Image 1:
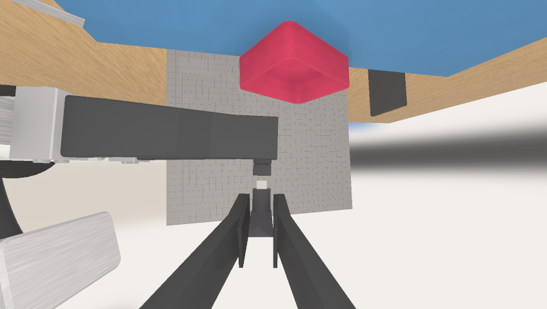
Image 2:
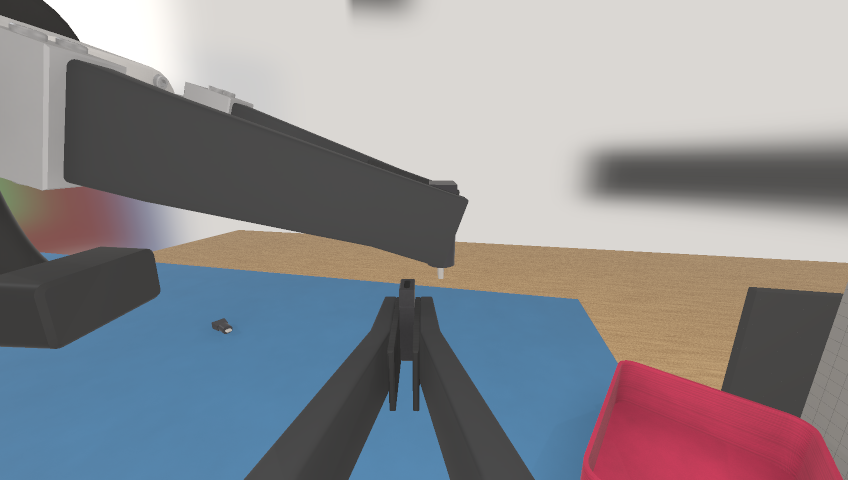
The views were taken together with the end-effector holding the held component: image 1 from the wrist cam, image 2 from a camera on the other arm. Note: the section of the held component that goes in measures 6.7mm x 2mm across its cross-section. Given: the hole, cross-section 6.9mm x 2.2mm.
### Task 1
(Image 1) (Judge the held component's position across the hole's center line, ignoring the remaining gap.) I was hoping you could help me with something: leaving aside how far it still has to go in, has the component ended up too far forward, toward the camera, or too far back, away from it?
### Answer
back
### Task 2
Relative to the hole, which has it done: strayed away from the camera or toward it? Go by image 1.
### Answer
away
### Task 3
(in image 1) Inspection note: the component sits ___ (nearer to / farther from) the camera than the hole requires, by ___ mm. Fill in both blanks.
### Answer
Farther from, 12 mm
